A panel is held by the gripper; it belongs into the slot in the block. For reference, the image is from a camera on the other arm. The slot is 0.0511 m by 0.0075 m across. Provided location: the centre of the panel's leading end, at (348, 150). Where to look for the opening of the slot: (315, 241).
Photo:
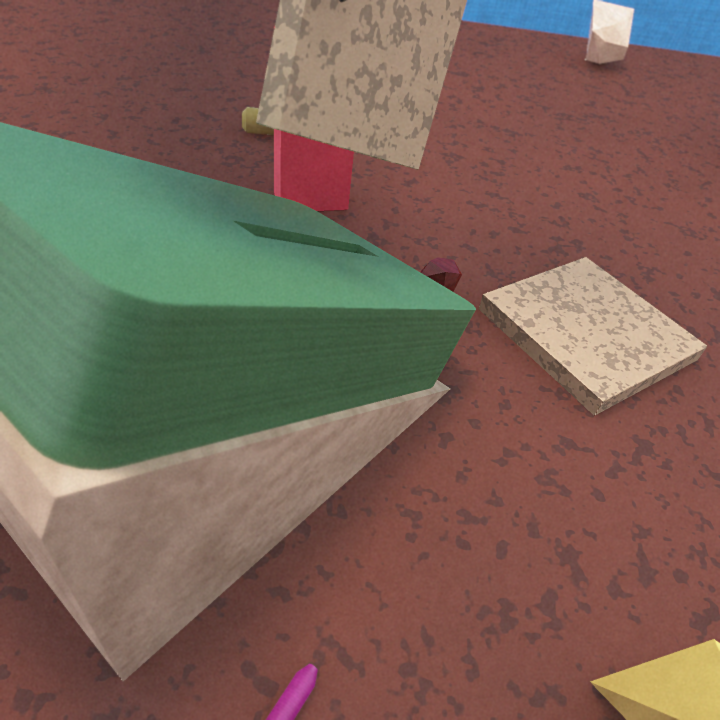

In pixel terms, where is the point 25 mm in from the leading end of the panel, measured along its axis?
(379, 26)

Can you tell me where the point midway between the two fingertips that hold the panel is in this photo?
(379, 23)

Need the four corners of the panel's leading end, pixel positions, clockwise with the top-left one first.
(255, 123), (278, 130), (418, 170), (398, 164)

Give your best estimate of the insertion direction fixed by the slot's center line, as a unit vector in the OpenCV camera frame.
[-0.42, 0.85, 0.32]

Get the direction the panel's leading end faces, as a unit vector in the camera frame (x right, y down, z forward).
[-0.26, 0.91, 0.32]

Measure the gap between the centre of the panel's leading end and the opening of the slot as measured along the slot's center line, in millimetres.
22.5 mm

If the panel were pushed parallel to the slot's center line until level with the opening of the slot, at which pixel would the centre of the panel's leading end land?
(308, 242)

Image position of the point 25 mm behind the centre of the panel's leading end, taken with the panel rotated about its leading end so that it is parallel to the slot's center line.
(398, 34)

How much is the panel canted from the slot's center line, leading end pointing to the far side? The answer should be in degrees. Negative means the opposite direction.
-2

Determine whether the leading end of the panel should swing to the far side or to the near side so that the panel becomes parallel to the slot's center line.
Far side

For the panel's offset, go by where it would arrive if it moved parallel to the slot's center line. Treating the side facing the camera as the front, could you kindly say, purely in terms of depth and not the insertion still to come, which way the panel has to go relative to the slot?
Toward the back

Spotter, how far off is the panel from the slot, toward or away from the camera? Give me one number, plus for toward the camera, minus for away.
+5.7 mm

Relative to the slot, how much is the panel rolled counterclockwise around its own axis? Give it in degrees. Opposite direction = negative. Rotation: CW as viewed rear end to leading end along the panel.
-4

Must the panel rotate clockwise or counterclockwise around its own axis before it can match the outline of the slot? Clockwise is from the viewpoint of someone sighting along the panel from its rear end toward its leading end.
Counterclockwise

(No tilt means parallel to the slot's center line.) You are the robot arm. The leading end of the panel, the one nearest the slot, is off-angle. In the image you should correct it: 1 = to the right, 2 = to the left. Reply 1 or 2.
2

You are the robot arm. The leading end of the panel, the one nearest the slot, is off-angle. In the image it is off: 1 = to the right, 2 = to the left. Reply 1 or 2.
1
